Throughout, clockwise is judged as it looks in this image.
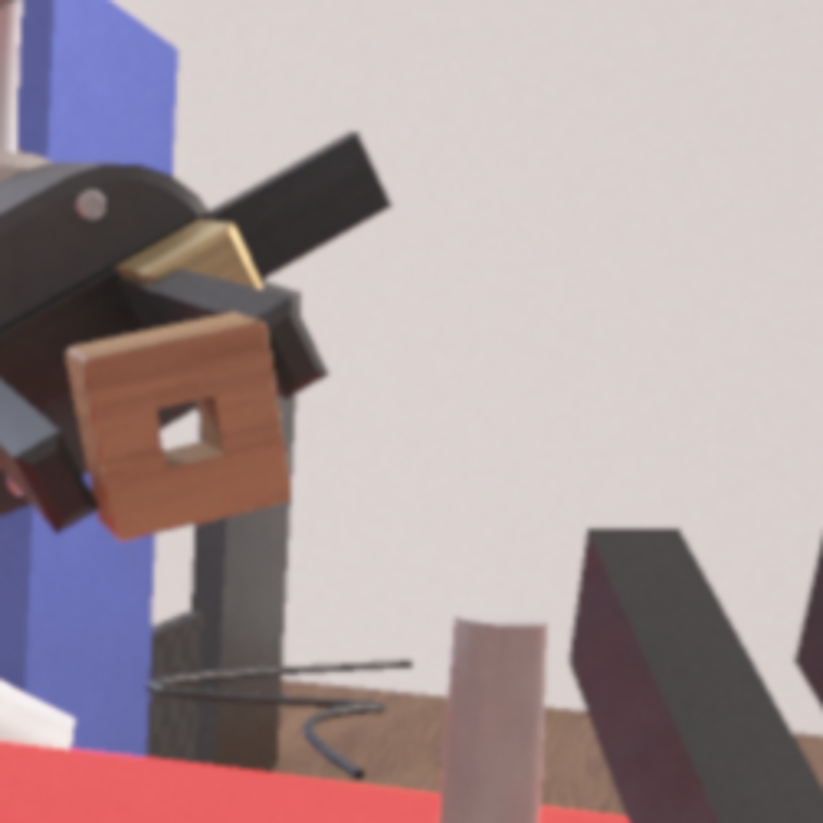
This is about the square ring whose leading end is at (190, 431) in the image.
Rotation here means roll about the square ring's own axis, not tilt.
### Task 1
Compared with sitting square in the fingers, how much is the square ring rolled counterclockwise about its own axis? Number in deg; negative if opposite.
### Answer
-17.6

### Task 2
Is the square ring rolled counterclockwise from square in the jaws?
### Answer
No
